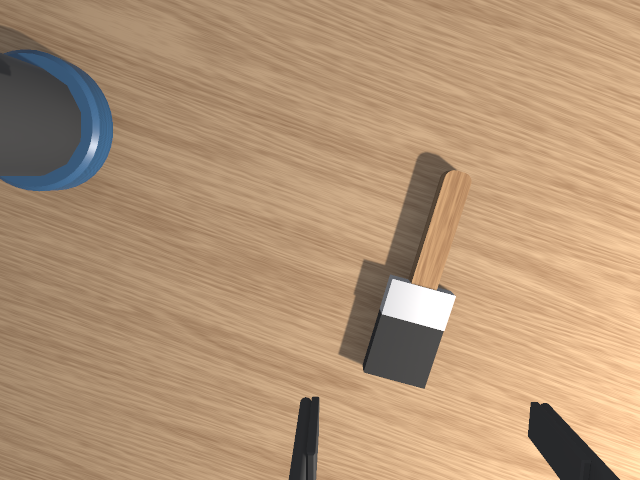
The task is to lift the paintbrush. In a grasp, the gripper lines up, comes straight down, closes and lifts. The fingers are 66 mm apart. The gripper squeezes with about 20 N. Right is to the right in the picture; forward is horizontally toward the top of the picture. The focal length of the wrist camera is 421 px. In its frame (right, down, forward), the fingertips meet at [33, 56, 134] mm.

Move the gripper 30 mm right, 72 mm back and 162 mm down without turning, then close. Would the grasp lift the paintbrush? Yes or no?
No
